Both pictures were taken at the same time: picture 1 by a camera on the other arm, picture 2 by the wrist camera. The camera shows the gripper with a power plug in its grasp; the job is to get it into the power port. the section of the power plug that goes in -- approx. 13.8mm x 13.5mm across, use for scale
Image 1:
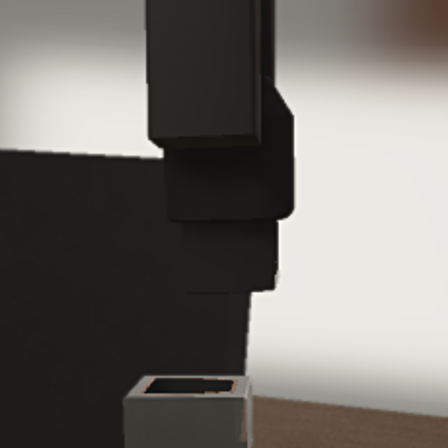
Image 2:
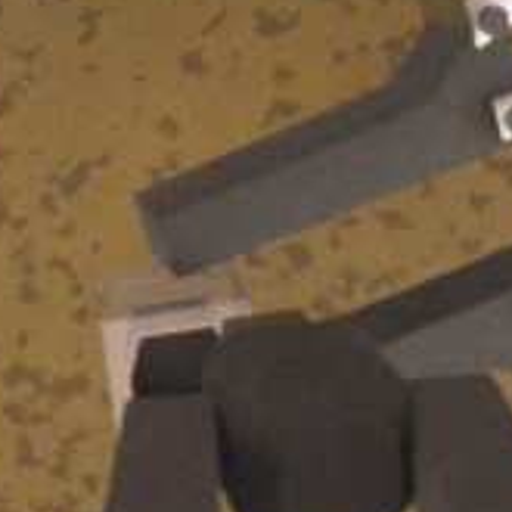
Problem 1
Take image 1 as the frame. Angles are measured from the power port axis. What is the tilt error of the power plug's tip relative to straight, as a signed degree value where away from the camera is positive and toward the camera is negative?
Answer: +6°
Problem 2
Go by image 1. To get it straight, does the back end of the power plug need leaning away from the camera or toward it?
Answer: Away from the camera
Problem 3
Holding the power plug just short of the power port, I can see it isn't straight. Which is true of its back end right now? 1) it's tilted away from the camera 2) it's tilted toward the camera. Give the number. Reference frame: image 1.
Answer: 2
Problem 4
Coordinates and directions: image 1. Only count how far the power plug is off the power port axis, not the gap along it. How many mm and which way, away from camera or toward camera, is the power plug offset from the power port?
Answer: 10.2 mm toward the camera.
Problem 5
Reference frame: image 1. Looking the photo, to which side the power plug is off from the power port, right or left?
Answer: Right
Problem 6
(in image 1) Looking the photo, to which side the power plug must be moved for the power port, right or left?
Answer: Left
